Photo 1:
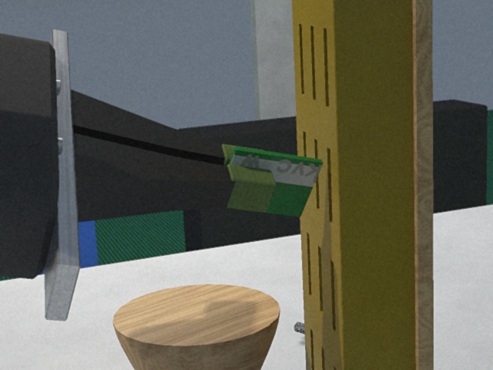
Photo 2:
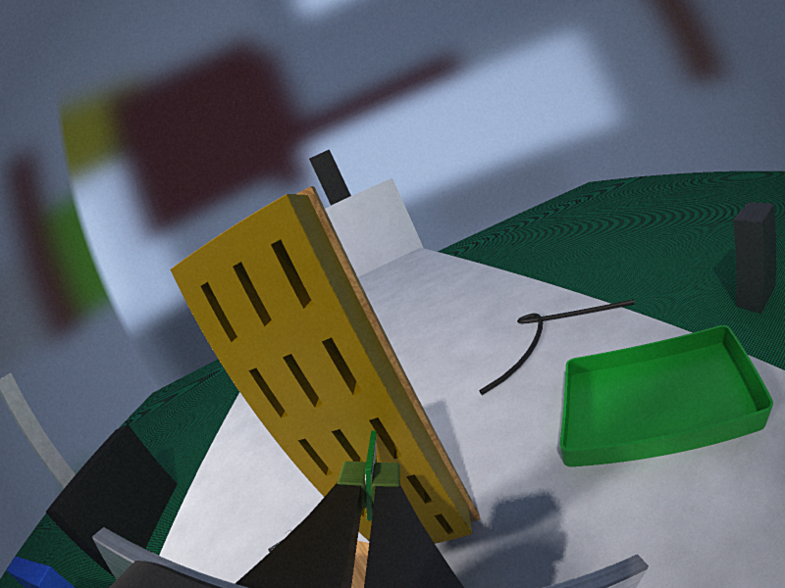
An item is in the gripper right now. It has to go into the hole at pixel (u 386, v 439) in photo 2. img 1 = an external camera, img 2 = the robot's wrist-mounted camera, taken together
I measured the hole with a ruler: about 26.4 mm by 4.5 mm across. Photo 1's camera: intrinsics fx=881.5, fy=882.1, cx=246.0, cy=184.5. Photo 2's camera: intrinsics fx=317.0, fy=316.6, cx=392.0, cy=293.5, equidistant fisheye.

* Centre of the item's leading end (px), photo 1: [311, 188]
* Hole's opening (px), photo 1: [329, 185]
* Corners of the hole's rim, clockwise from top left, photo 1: [327, 147], [330, 149], [332, 224], [329, 221]
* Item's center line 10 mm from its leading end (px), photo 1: [285, 185]
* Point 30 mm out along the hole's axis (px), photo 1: [244, 193]
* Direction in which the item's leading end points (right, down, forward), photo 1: [0.94, 0.13, 0.32]
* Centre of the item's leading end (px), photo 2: [374, 454]
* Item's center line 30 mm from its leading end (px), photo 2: [369, 493]
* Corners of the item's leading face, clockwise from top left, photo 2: [371, 430], [376, 430], [376, 476], [372, 476]
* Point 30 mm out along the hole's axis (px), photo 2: [383, 491]
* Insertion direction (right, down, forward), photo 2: [0.02, -0.28, 0.96]
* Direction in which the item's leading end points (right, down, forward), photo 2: [0.01, -0.01, 1.00]
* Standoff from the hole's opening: 5 mm
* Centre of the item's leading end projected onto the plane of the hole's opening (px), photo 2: [374, 446]
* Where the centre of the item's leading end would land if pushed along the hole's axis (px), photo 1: [325, 187]

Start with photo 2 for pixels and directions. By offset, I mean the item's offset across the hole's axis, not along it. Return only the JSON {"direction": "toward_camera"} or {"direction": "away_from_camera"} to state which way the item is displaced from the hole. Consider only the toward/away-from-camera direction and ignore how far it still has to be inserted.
{"direction": "away_from_camera"}

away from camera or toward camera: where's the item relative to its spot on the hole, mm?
away from camera, 5 mm

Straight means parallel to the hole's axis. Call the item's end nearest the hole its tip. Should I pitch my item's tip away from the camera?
No.

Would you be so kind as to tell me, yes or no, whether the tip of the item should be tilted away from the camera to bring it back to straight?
No

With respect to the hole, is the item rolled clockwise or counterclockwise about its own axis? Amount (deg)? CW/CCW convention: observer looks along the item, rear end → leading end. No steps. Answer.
Clockwise, 24 degrees
